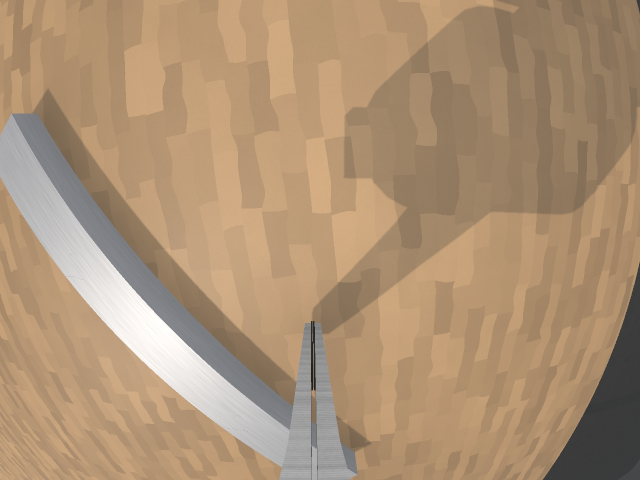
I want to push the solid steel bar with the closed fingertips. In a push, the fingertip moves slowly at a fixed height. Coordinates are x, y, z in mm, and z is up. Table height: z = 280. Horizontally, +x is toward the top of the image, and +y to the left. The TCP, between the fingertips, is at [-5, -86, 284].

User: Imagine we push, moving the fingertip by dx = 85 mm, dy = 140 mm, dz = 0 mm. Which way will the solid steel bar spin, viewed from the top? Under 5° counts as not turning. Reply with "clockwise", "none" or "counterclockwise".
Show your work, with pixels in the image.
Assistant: The push goes from [312, 333] to [17, 152].
In the image, it goes mostly left.
The center of mass is at [170, 341]. Projected to the push's height, it's at [173, 336].
The push's line passes above the center of mass.
Pushing left, above the center of mass, turns it counterclockwise.
Answer: counterclockwise
